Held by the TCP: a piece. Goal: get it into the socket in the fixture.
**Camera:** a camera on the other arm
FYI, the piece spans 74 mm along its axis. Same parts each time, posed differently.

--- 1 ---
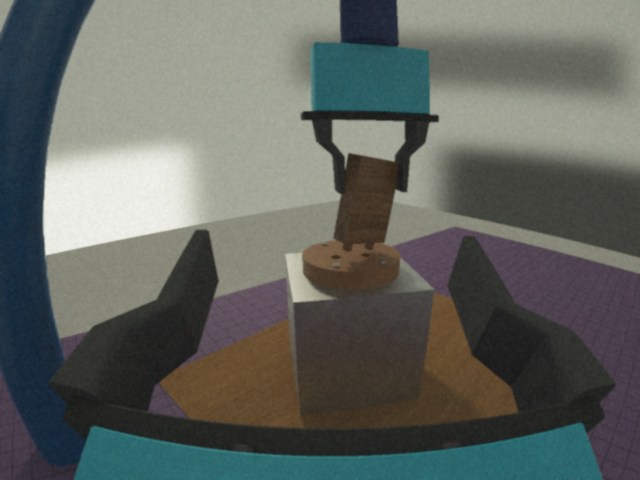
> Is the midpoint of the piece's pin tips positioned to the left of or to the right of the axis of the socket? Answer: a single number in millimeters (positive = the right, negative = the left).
5.3
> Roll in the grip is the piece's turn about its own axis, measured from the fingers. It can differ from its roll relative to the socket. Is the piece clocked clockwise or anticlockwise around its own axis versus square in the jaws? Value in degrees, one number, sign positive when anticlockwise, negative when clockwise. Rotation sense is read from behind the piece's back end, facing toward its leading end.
29
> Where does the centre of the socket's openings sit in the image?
[351, 256]
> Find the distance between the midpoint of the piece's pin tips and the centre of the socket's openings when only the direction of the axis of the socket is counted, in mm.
5.1 mm

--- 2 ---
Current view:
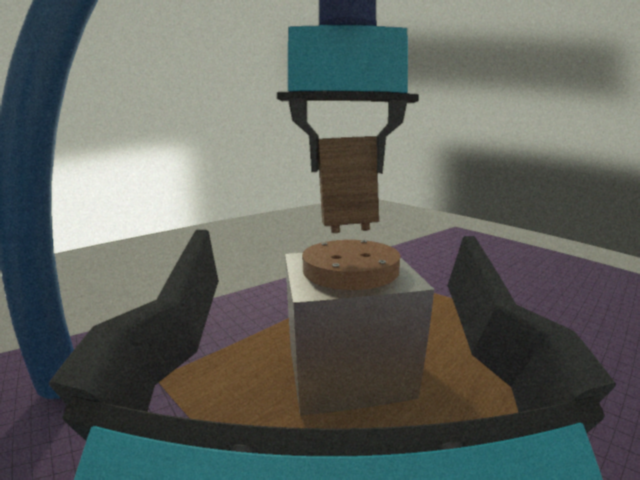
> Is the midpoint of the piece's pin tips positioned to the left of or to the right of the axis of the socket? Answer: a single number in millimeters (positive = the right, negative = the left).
-0.6
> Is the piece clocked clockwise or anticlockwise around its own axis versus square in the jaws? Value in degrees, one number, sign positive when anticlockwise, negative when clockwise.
11
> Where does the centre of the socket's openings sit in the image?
[351, 256]
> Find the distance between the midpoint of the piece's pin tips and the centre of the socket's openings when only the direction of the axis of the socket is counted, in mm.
19.8 mm

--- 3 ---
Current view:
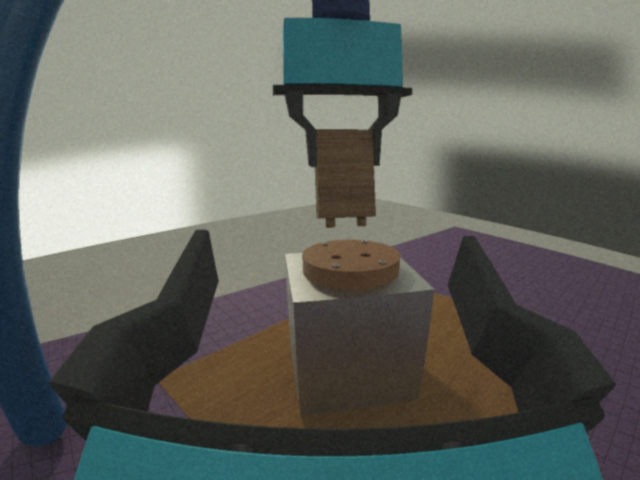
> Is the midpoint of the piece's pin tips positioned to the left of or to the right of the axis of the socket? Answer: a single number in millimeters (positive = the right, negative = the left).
-4.1
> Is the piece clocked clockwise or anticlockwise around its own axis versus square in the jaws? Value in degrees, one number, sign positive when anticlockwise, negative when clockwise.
0
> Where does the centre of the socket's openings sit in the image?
[351, 256]
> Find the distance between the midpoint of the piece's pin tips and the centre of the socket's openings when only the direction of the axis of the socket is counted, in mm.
25.9 mm

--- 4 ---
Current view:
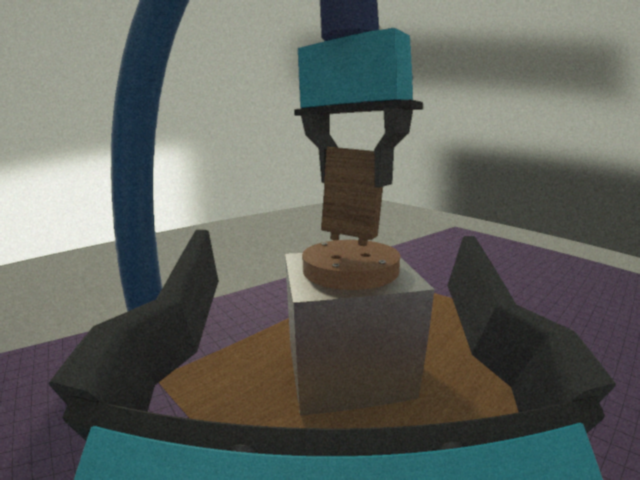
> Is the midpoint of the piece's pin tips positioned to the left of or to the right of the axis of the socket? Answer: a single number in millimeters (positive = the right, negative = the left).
-2.4
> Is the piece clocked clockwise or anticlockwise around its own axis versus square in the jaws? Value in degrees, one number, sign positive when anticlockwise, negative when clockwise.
13
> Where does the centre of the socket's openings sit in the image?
[351, 256]
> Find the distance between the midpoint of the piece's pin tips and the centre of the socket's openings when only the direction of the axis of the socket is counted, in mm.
10.7 mm

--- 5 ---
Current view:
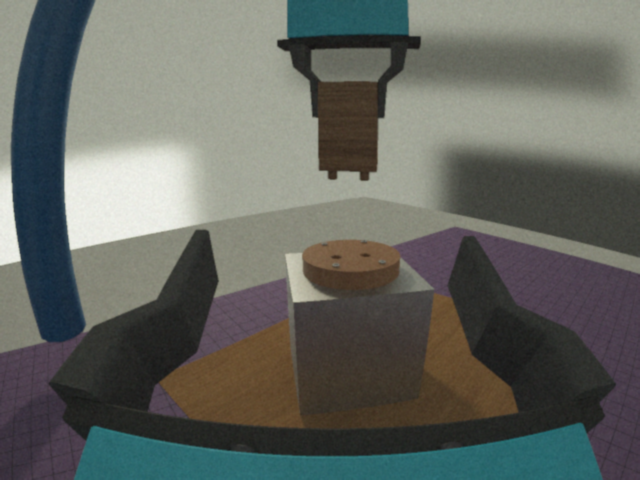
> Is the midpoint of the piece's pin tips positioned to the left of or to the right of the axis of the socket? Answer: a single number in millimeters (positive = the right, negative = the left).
-2.5
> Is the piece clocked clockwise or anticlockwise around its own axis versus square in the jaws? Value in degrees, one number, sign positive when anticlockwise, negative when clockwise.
0
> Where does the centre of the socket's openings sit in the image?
[351, 256]
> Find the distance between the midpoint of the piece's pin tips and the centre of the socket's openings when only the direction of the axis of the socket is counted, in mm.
61.1 mm

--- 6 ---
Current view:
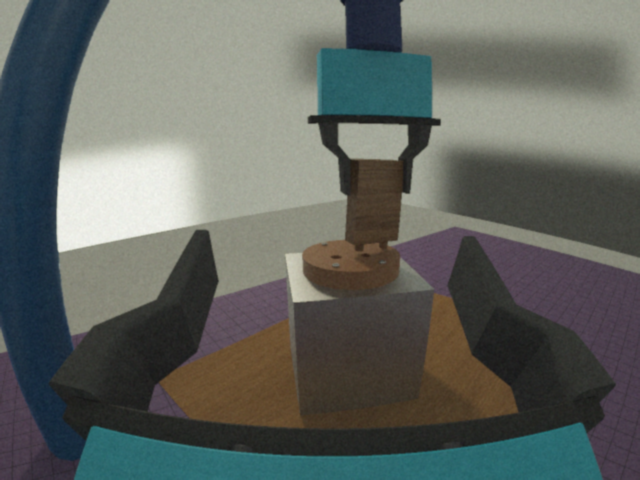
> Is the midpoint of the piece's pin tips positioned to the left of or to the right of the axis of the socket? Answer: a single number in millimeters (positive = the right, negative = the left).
16.2
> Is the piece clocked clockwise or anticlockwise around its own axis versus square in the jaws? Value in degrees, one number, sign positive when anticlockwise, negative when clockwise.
18
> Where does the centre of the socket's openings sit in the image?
[351, 256]
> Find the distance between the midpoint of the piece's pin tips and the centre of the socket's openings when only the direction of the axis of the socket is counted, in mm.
1.9 mm

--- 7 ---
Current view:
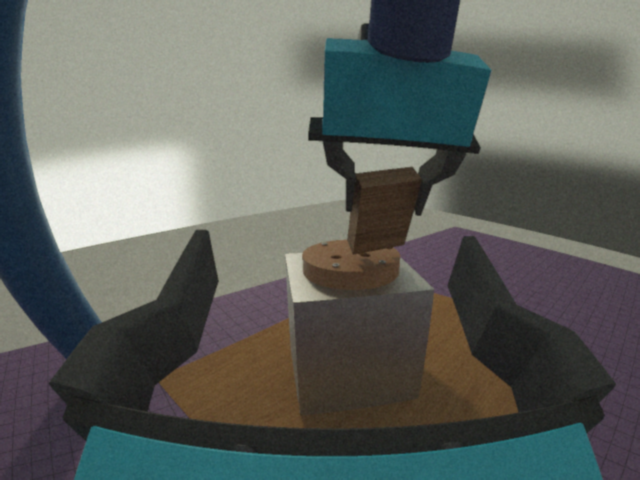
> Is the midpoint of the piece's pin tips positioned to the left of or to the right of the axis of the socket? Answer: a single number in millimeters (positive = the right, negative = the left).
18.7
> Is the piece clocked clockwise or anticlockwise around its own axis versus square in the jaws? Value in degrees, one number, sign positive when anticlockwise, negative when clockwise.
17
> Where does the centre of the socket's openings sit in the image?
[351, 256]
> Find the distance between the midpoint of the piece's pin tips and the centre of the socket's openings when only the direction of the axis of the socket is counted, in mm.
5.3 mm

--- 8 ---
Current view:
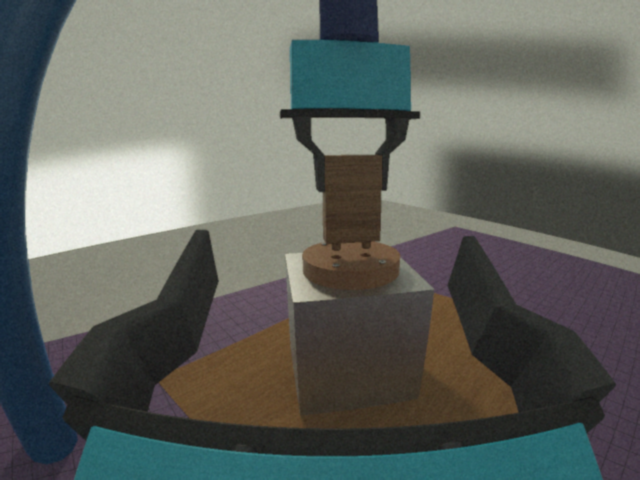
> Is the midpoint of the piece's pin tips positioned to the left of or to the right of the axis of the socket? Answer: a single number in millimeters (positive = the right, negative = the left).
0.0
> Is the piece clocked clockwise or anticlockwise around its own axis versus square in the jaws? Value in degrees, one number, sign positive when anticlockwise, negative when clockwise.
0
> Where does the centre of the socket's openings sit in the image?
[351, 256]
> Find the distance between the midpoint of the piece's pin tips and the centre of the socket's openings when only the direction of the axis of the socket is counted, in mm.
6.0 mm
